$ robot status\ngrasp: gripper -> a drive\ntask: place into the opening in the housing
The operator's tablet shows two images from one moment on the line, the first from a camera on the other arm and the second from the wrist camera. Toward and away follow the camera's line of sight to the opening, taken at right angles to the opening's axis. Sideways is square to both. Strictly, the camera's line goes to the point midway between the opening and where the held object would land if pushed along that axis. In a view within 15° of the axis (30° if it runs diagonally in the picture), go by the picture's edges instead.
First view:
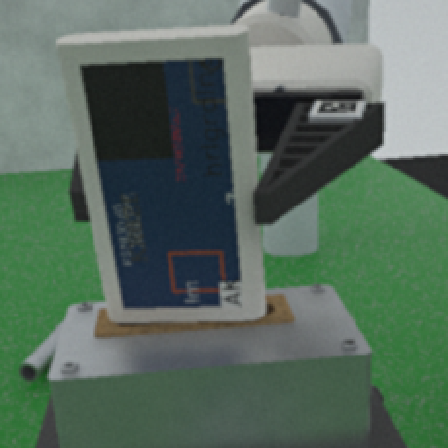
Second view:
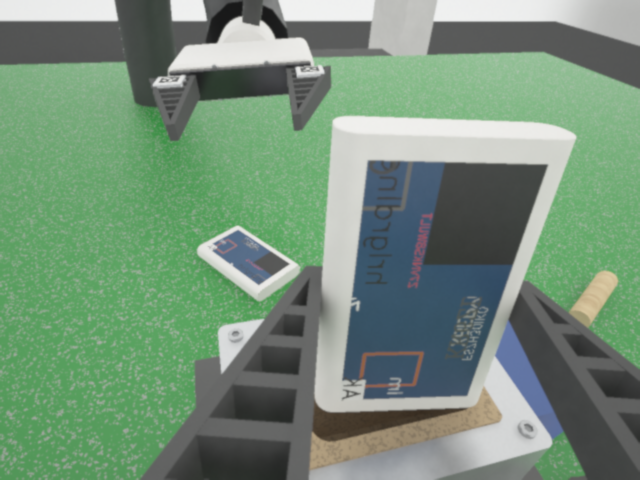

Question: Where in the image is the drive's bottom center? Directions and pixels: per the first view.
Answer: (187, 312)
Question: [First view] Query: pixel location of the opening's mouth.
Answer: (194, 313)
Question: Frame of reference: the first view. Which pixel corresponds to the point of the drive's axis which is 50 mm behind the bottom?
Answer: (166, 145)
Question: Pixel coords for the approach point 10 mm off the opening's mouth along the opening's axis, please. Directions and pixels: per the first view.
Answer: (191, 281)
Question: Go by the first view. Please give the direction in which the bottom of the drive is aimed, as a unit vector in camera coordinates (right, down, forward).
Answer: [0.06, 0.81, 0.59]
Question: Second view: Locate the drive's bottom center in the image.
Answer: (396, 392)
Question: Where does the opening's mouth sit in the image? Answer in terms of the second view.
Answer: (392, 402)
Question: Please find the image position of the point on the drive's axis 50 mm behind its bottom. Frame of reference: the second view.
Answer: (428, 244)
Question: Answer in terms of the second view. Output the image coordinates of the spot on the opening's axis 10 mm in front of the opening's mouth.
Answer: (398, 383)
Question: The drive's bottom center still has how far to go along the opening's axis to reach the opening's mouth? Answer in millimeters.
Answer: 1.1 mm
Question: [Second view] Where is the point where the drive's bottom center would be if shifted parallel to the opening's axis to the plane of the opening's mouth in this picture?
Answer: (395, 394)
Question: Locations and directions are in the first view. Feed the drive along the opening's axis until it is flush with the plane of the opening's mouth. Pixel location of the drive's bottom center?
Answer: (187, 316)
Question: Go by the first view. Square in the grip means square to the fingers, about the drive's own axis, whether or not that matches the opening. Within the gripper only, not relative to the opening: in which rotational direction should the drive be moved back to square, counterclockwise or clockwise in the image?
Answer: Clockwise
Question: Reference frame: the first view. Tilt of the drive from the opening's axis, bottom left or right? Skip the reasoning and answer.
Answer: right
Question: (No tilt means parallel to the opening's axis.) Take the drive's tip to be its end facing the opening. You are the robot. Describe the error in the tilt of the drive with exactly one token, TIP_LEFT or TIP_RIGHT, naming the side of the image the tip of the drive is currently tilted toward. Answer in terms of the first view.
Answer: TIP_RIGHT
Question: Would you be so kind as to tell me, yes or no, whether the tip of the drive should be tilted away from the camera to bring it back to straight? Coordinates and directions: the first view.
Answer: No
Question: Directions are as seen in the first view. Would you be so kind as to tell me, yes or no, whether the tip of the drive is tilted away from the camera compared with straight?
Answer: Yes
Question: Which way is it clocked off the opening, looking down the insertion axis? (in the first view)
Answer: Clockwise
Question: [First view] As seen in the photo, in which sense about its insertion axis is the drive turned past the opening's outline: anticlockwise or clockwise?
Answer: clockwise
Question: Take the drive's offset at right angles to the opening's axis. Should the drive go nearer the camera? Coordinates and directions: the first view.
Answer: No
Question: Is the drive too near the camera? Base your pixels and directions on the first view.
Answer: Yes
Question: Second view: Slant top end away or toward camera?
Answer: toward
